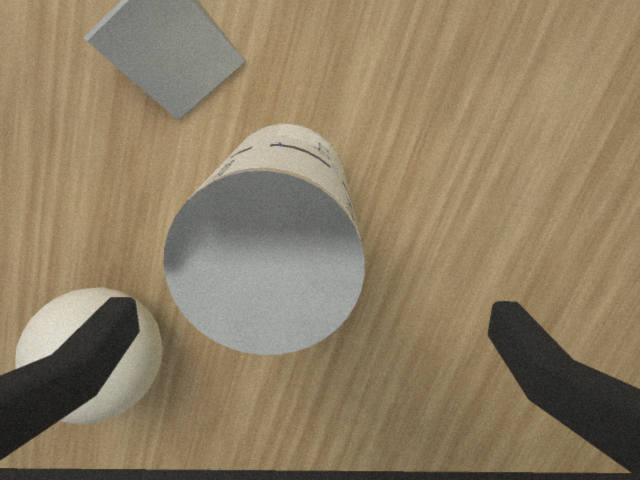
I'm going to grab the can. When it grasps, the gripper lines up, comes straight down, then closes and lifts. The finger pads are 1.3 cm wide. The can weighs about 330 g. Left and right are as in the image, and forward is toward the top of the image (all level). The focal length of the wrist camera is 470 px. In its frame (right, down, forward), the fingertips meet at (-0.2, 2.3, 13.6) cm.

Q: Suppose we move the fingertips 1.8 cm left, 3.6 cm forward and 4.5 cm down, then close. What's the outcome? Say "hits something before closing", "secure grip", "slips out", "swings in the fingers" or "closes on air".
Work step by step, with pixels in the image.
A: Open fingertips: (116, 161) and (407, 165)
Their height above the table: 9.9 cm
Way in: clear.
The fingers overlap it by 2.3 cm from their tips.
They meet a corner or a slope.
That's too steep for friction to hold.
Answer: slips out

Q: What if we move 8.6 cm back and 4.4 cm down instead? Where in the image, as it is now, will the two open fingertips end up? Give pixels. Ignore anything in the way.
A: (200, 437) and (430, 438)

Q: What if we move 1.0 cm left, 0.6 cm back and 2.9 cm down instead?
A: (142, 288) and (432, 292)

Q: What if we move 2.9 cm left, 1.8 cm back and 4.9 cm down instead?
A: (115, 295) and (370, 298)

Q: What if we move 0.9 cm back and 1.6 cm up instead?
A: (120, 377) and (506, 381)

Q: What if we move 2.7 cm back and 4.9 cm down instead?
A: (190, 314) and (440, 317)

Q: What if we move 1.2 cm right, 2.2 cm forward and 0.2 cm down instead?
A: (173, 244) and (540, 248)

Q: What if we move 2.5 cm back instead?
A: (149, 387) and (479, 390)

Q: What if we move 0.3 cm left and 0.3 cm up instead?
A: (124, 321) and (483, 325)
